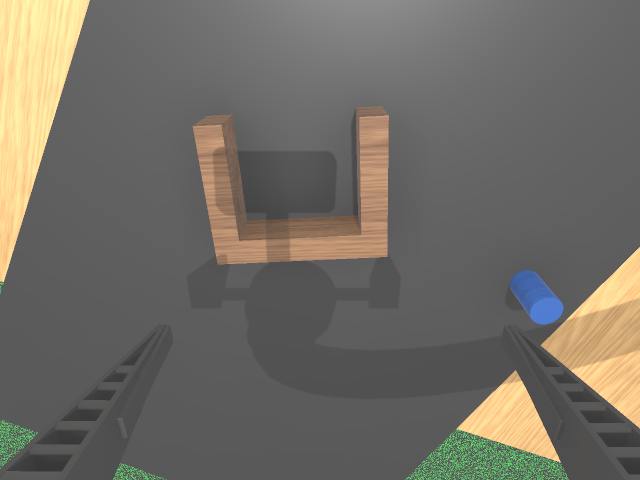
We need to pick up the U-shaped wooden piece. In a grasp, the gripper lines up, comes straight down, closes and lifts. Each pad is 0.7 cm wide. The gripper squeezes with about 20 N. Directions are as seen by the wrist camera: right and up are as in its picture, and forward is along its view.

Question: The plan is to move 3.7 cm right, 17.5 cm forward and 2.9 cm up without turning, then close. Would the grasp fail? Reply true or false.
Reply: true

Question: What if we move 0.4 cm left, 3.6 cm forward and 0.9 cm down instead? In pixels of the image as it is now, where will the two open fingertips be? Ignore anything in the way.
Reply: (192, 337) and (454, 337)

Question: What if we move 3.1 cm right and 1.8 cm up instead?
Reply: (272, 276) and (603, 276)

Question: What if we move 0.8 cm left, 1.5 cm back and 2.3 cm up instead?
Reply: (124, 262) and (494, 262)

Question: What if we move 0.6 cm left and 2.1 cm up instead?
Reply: (153, 265) and (483, 265)

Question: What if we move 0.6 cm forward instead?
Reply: (178, 329) and (494, 329)

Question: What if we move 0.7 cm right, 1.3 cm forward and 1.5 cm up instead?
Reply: (204, 282) and (505, 282)

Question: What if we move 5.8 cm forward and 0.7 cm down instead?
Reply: (216, 321) and (447, 321)
